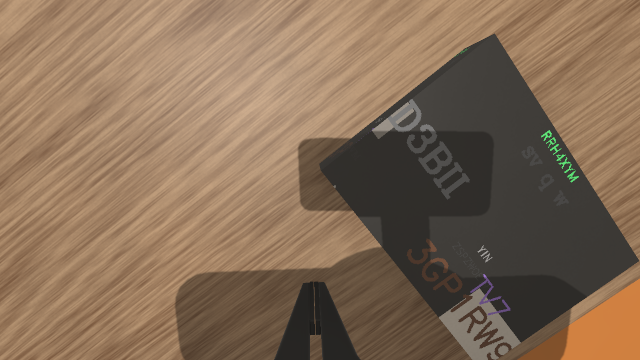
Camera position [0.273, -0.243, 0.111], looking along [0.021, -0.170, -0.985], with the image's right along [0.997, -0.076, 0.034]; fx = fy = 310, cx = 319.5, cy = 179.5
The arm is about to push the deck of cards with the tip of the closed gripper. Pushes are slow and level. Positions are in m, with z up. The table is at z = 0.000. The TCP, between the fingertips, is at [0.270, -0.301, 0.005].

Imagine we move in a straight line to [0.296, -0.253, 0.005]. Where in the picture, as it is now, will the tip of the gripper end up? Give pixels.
[377, 151]

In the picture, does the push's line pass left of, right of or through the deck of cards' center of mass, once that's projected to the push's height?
Left of it

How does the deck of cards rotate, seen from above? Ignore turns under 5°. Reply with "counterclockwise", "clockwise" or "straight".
clockwise

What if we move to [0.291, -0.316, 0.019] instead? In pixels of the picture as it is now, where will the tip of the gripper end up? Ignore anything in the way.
[381, 344]
